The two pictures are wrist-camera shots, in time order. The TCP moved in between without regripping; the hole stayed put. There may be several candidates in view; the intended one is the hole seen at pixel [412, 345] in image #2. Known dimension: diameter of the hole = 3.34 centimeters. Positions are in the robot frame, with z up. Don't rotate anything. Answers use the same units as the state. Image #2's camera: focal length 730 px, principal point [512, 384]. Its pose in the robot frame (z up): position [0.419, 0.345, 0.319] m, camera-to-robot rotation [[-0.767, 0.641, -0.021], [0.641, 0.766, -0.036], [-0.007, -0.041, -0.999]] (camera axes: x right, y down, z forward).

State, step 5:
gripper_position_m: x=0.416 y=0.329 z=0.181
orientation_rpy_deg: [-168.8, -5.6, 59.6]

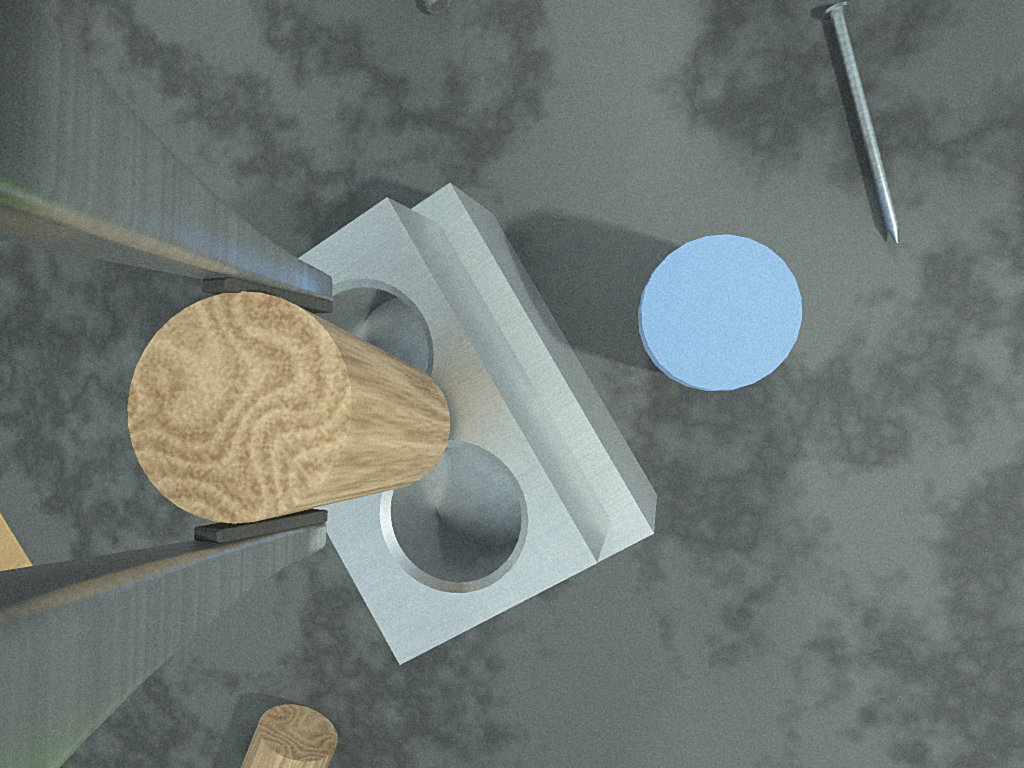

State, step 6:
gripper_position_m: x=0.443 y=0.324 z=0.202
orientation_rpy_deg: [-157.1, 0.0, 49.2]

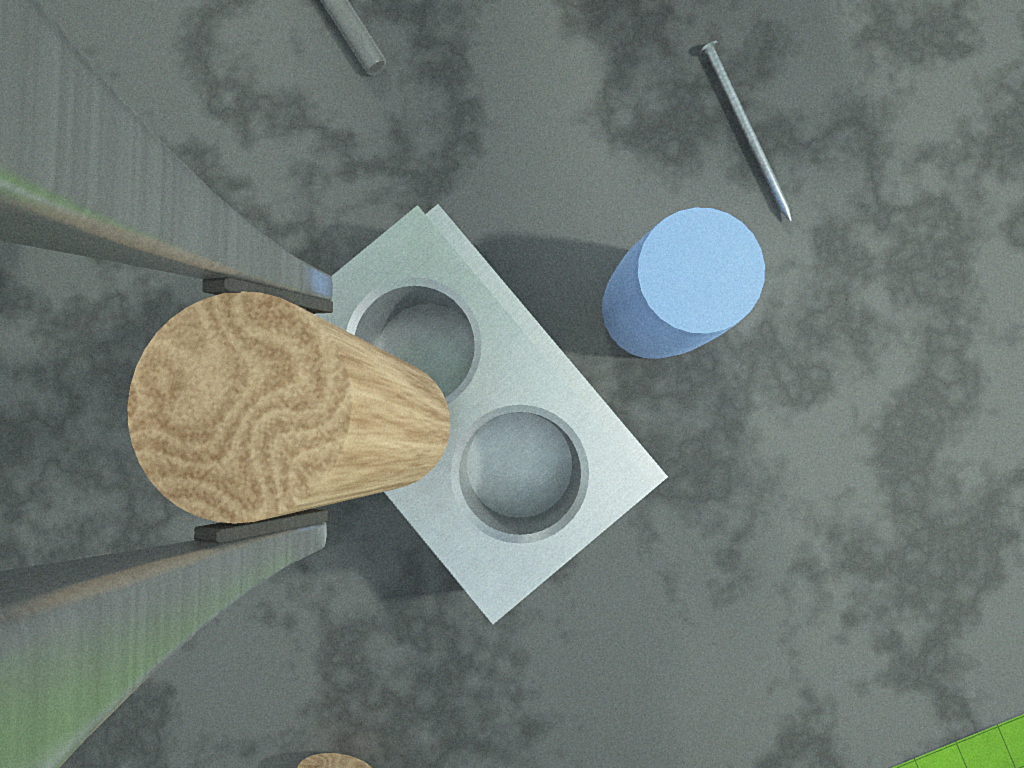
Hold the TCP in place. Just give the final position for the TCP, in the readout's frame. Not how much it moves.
x=0.443 y=0.324 z=0.202
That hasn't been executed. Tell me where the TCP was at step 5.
x=0.416 y=0.329 z=0.181
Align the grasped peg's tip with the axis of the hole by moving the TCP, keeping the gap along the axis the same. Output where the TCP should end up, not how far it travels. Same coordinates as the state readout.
x=0.427 y=0.309 z=0.202
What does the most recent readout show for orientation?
[-157.1, 0.0, 49.2]
